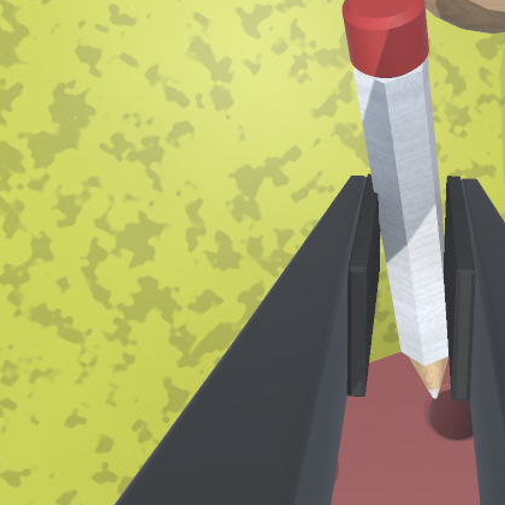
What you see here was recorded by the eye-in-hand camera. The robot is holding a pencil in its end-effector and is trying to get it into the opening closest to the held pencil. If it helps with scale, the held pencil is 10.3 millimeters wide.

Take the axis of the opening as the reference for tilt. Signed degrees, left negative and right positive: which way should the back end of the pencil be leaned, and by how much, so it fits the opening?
+5.9°
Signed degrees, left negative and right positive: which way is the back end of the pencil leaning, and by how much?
-5.9°
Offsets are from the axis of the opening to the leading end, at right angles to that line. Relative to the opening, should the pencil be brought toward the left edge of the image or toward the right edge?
It should be brought toward the right edge.
